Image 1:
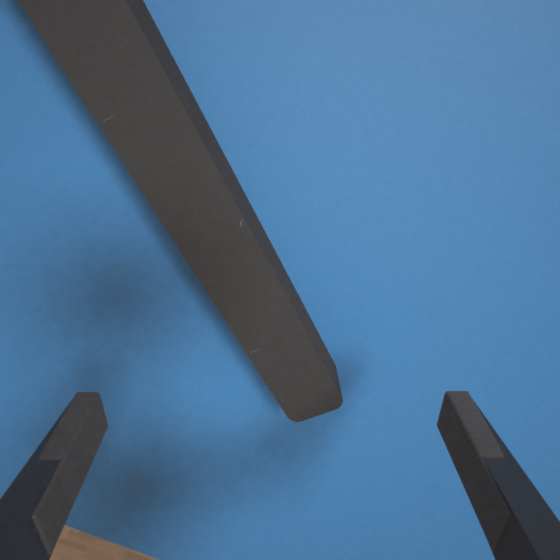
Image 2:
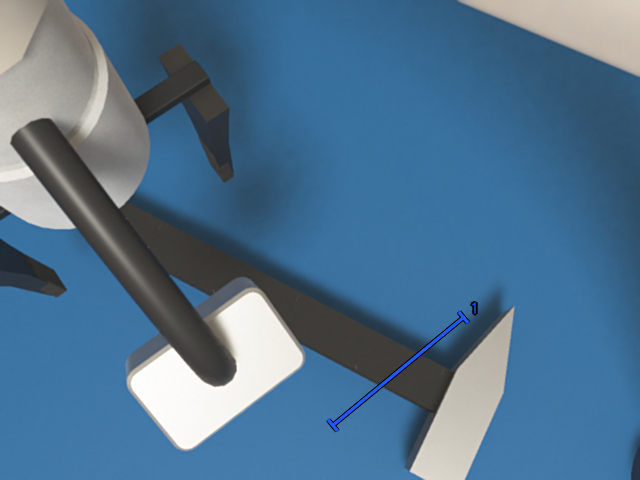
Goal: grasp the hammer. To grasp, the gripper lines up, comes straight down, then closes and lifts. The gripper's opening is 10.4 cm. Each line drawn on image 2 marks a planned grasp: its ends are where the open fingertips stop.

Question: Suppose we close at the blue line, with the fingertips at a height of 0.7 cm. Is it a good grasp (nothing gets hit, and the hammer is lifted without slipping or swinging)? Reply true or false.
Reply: false
